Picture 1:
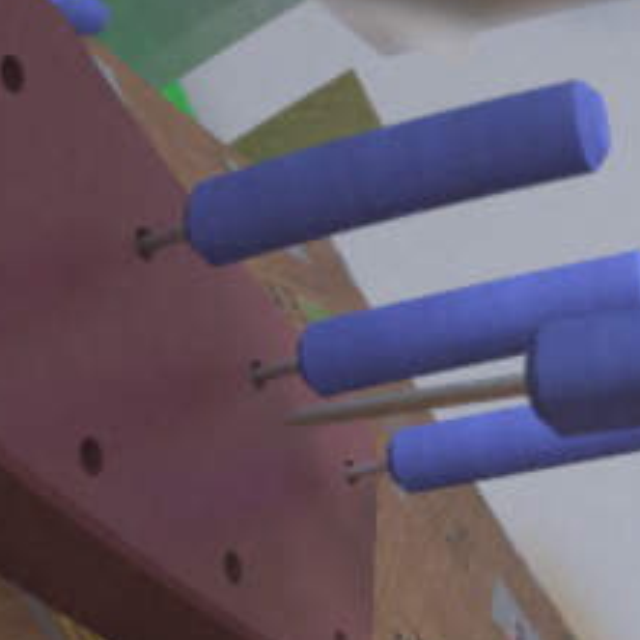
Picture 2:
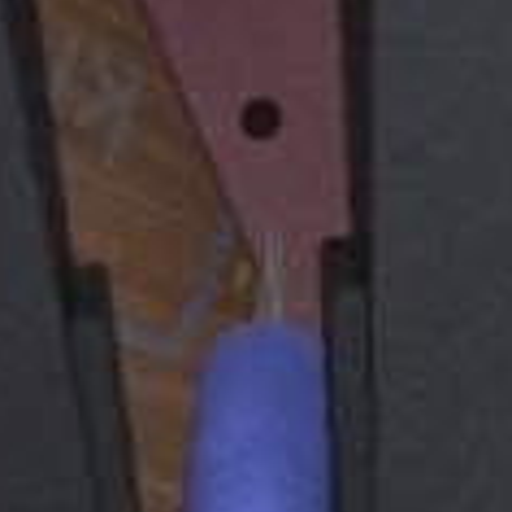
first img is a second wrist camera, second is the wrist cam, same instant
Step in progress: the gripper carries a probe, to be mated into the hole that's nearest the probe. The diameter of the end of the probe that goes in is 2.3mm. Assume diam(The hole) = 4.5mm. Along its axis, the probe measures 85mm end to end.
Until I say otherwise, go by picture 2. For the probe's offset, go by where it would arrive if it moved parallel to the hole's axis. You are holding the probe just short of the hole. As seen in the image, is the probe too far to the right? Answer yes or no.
No

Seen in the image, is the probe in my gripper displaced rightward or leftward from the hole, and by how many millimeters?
Leftward, 0.6 mm

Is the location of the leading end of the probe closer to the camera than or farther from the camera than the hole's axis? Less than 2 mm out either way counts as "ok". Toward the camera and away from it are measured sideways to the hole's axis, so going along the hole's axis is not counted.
ok

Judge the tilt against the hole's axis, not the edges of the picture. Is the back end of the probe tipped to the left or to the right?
left

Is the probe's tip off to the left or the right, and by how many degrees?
The right, 5°

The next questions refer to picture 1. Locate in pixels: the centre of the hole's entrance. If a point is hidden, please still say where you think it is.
(91, 456)

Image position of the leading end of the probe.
(280, 421)

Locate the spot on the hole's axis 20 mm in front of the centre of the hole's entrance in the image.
(224, 424)

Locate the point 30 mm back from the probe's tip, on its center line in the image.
(537, 382)

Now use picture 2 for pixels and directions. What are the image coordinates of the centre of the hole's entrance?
(261, 119)

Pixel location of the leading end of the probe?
(274, 227)

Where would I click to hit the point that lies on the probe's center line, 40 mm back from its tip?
(263, 437)

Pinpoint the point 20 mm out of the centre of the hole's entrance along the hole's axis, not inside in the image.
(274, 189)

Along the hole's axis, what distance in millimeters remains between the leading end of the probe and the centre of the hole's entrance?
27.2 mm

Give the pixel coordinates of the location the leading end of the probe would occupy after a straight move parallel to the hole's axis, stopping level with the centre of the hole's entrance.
(257, 127)

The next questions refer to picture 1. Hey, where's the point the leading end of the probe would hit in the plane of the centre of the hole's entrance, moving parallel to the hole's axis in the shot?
(93, 465)

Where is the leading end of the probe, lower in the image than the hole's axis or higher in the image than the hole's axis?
Lower

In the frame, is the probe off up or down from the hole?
down

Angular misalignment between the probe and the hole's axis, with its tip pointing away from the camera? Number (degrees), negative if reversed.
4

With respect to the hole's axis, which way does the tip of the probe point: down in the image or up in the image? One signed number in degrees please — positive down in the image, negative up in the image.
-3

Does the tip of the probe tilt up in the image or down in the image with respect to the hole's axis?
Up
